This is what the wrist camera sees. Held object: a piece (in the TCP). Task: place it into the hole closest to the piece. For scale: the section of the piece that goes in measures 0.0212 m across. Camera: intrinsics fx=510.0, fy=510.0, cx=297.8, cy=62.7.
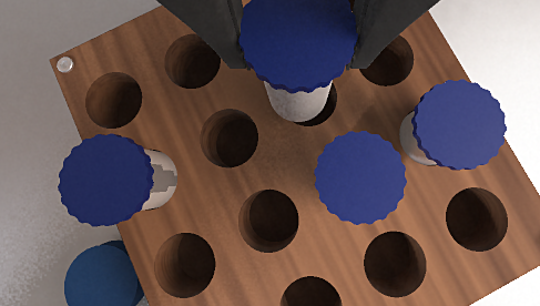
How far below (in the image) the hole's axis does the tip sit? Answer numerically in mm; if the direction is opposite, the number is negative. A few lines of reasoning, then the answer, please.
Tip at (298, 93), hole at (308, 97)
Gap along the axis ≈ 9.1 mm
Pushed straight in, it lands at (298, 97)
Its miss has a component of 0.4 px toward the top of the picture
Scale that way ≈ 2.61 px/mm
Offset = 0.4 / 2.61 = 0.2 mm
So: -0.2

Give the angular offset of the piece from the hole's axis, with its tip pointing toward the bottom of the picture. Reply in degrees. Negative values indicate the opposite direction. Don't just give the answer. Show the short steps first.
Tip at (298, 93)
50 mm back along its center line: (298, 58)
If it were straight, that would be at (292, 62)
The difference has a component of 4.0 px toward the top of the picture
At about 3.65 px/mm, that's 4.0 / 3.65 = 1.1 mm
Its top leans asin(1.1 / 50) = 1° that way, so its tip points toward the bottom of the picture
So: 1

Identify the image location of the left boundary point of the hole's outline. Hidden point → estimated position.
(279, 97)

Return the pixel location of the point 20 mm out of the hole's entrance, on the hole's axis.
(307, 88)

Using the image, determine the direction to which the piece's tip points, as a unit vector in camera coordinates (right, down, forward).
[0.00, 0.24, 0.97]

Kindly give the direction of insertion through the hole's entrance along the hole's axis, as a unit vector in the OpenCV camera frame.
[0.03, 0.22, 0.97]
